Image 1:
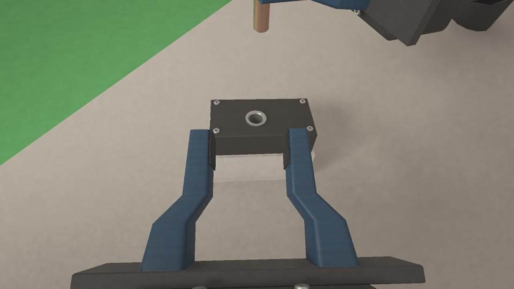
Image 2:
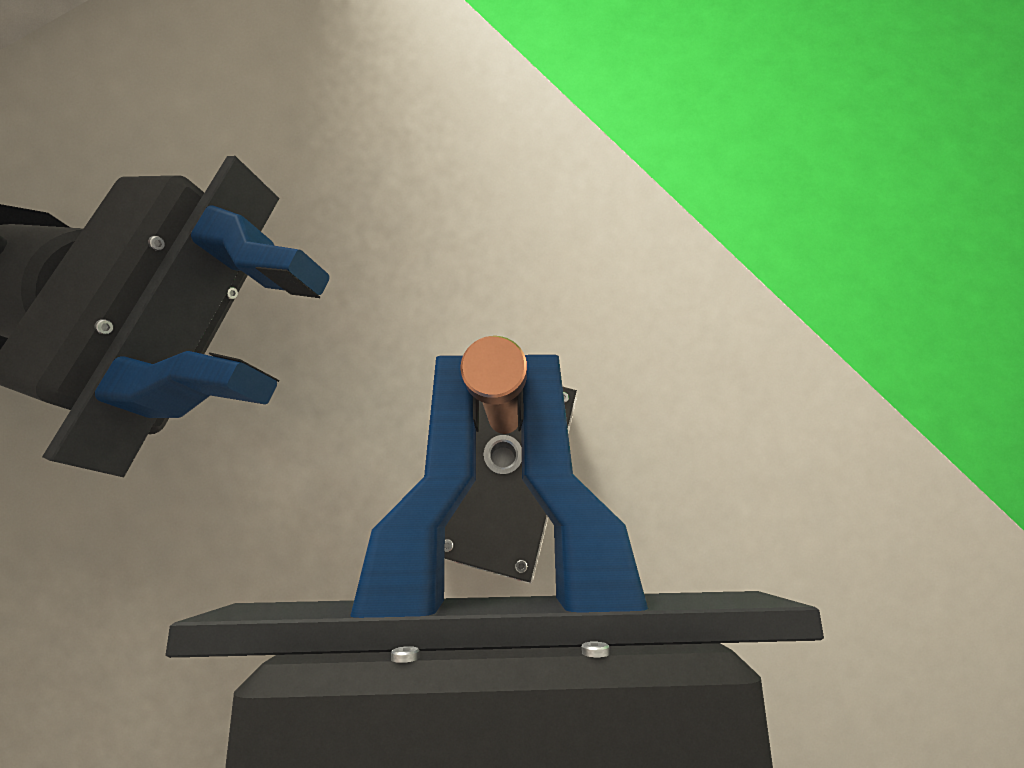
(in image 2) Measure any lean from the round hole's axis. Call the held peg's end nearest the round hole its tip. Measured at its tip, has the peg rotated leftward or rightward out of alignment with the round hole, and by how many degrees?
Rightward, 4°

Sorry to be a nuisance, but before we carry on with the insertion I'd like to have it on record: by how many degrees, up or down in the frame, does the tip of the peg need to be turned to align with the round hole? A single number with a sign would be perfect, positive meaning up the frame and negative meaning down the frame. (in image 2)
+4°

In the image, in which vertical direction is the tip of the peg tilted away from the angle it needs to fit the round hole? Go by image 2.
Down

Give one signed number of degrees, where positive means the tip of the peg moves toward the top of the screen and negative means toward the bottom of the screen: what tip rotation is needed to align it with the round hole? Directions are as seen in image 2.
4

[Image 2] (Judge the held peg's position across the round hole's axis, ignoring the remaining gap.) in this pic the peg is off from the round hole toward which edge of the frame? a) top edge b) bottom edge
a
